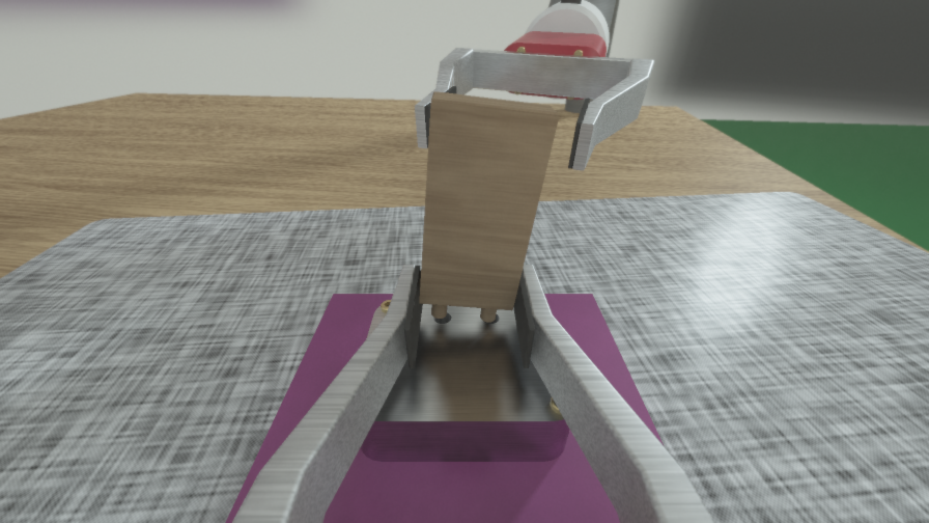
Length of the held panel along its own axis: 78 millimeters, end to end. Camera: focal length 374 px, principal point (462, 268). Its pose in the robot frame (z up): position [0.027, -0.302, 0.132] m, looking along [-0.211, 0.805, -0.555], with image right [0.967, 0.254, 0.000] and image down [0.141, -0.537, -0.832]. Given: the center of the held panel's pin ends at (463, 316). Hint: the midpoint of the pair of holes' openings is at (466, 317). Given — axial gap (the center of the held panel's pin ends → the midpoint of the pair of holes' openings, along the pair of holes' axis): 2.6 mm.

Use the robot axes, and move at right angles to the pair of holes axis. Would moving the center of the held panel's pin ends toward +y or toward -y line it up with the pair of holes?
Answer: +y
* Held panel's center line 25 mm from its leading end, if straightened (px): (463, 262)
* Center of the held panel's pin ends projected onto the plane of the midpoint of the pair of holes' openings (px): (463, 321)
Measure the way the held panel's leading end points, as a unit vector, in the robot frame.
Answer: [-0.11, -0.03, -0.99]
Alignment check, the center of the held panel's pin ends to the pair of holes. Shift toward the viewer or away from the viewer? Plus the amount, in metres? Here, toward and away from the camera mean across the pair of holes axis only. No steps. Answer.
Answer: 0.0021 m away
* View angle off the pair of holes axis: 49 deg
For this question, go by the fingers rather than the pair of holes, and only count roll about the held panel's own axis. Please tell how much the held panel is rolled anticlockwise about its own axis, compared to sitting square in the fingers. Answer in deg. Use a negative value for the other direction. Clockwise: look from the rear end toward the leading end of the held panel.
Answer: 1
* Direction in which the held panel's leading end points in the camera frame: [-0.11, 0.83, 0.55]
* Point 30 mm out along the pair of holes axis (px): (466, 253)
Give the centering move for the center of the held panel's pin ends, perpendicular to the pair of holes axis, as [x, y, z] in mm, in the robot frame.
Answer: [0.8, 2.3, 0.0]
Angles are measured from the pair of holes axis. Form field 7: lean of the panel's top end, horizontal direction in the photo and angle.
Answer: Right, 6°
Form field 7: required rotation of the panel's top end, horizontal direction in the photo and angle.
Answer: Left, 6°
